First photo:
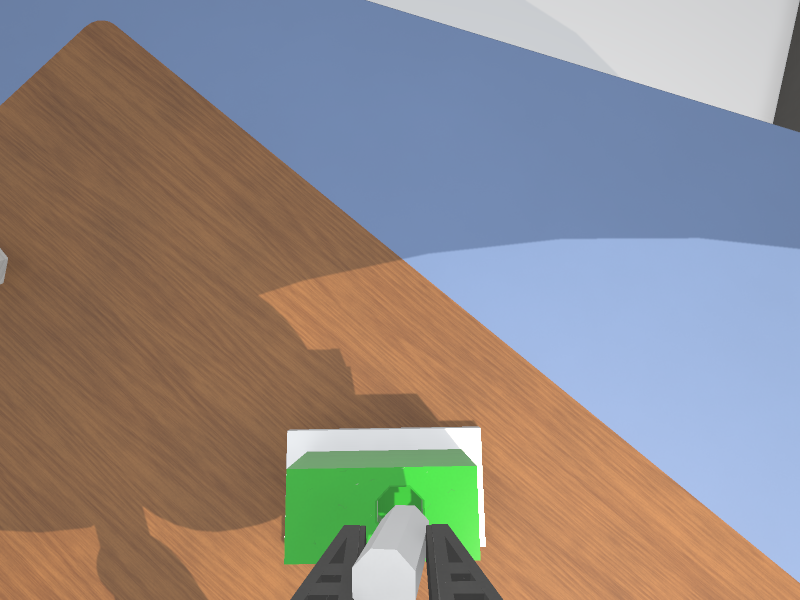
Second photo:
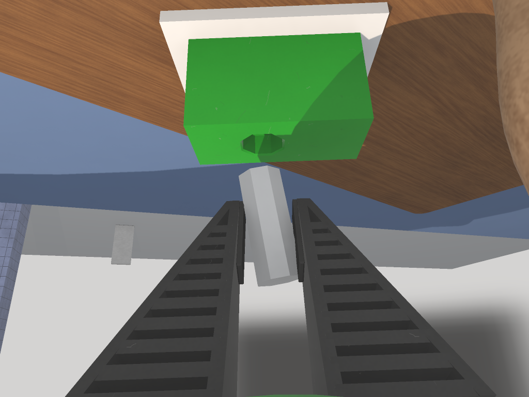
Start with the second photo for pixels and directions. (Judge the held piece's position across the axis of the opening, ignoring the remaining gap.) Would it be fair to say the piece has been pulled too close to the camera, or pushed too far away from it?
pulled
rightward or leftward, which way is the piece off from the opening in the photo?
leftward
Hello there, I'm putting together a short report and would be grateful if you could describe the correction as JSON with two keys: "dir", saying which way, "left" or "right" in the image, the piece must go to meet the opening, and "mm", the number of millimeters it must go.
{"dir": "right", "mm": 1.6}
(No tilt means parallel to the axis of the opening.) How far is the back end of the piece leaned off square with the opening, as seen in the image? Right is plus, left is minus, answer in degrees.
9°
